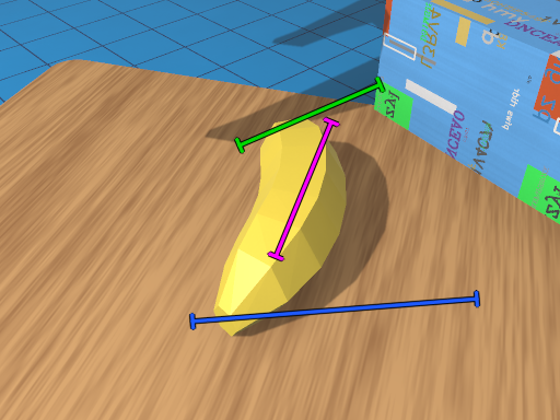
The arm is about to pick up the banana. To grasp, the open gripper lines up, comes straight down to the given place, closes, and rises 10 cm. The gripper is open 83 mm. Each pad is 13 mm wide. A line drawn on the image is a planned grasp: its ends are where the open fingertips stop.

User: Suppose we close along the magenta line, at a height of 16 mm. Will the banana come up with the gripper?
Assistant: No.
